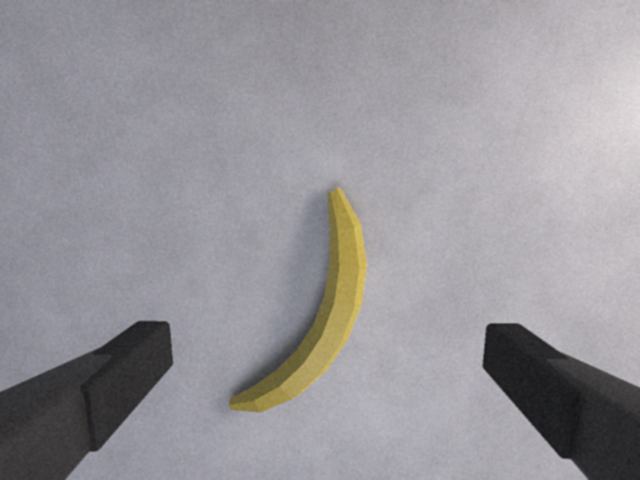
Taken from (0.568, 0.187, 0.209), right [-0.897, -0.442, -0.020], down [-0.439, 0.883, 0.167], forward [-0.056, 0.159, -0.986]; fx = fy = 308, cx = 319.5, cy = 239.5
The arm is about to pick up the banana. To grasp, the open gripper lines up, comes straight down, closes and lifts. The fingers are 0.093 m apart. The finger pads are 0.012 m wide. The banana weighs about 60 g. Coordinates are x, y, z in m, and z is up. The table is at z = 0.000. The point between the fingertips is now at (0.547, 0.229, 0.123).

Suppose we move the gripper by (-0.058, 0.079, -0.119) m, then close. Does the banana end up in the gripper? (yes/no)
no

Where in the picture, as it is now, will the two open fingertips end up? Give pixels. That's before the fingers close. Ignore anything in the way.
(285, 385) and (412, 386)

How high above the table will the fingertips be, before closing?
0.004 m
